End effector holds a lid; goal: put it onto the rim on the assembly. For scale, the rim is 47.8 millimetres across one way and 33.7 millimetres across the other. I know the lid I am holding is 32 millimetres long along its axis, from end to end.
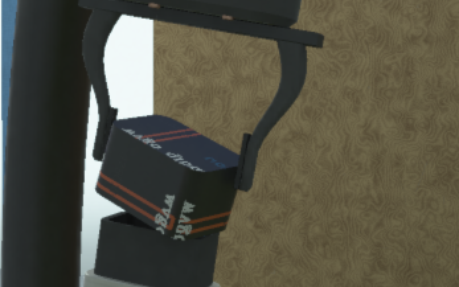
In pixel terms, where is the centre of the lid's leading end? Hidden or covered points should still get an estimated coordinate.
(160,208)

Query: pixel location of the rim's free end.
(160,224)

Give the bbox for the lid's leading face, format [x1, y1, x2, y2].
[87, 177, 233, 243]

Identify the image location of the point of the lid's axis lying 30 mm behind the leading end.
(178,147)

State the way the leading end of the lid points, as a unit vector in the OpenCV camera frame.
[-0.26, 0.93, 0.26]

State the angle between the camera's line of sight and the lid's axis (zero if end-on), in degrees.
68°

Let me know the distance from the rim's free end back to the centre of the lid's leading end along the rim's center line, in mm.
8.0 mm

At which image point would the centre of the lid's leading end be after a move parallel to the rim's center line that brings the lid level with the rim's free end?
(157,226)

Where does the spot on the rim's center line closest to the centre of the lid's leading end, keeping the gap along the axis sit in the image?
(163,207)

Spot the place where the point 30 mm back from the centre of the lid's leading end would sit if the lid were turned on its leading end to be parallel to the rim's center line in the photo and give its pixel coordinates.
(169,141)

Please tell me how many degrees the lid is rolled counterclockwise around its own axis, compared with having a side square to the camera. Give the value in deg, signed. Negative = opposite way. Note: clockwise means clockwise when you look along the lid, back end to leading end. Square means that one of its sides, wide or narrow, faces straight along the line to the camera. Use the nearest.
-34

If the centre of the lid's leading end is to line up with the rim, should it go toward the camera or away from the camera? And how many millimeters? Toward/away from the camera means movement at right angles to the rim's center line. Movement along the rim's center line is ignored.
Unclear from this view: probably between 7.0 mm toward and 7.0 mm away. A closer look or another angle would help.

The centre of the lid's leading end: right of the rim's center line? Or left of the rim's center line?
left

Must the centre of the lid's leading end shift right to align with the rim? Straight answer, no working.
yes

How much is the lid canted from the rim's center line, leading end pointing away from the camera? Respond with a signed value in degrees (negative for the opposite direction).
+12

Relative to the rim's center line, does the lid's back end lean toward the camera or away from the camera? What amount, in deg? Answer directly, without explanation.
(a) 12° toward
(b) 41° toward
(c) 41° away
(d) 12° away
a

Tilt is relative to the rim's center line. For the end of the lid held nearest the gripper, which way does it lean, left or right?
right

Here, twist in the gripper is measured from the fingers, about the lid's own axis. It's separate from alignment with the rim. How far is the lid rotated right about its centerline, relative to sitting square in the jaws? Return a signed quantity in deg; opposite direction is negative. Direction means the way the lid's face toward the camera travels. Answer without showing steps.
-19

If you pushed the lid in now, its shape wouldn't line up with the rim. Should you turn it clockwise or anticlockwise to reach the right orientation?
Turn it anticlockwise.

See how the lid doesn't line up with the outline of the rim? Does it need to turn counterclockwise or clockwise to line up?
counterclockwise
